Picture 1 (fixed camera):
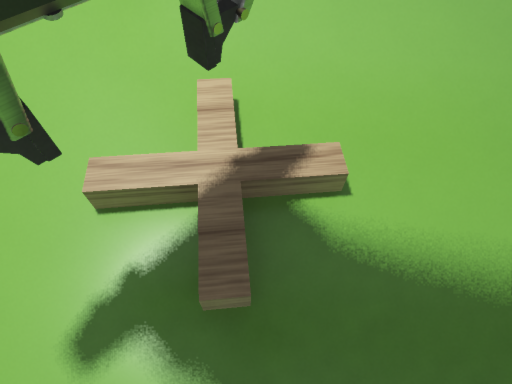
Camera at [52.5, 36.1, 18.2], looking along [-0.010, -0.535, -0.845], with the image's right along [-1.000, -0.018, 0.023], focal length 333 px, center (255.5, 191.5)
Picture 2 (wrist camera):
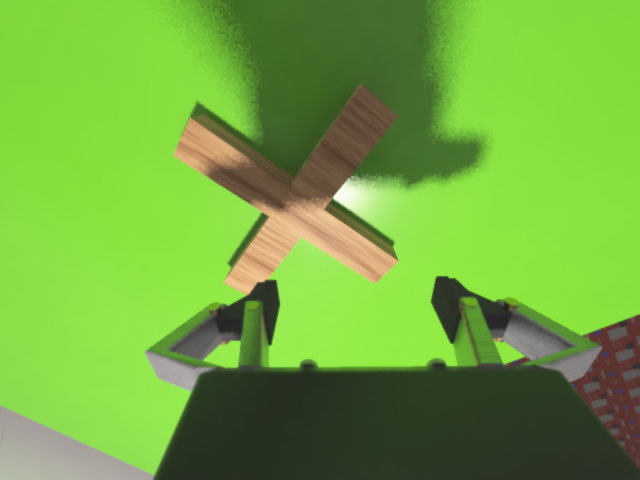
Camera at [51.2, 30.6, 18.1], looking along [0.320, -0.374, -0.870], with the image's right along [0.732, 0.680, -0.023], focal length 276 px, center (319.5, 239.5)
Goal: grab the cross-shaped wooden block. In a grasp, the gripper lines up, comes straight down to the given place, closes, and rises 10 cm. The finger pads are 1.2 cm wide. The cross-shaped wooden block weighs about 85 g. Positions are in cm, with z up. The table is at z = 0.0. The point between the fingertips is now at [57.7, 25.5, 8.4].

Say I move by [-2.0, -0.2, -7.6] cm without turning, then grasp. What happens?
A finger hits the cross-shaped wooden block on the way in.

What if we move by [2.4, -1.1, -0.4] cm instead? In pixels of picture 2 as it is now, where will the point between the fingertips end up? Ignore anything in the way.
[371, 324]

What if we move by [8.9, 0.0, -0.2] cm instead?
[465, 375]
